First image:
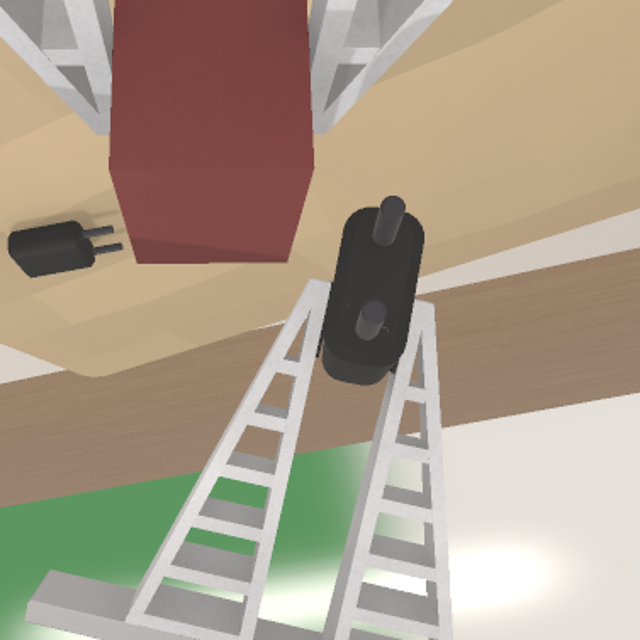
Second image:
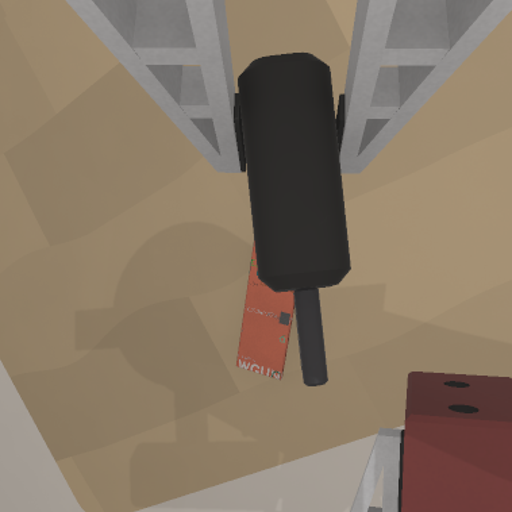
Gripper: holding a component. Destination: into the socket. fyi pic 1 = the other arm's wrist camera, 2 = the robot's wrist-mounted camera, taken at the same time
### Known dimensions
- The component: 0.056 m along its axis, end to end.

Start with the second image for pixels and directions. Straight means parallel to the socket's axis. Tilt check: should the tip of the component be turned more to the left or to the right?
left
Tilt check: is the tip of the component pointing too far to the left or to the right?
right
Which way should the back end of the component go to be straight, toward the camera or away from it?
Toward the camera, by 5°.
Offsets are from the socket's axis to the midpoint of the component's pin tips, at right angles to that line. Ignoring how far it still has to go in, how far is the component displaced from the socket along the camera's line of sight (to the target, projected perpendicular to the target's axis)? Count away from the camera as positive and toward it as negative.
-12.6 mm
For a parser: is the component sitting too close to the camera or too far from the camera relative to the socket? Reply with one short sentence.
It is too close to the camera.
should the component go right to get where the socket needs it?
yes
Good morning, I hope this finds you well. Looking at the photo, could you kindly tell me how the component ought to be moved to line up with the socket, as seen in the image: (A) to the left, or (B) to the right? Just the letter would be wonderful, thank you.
B
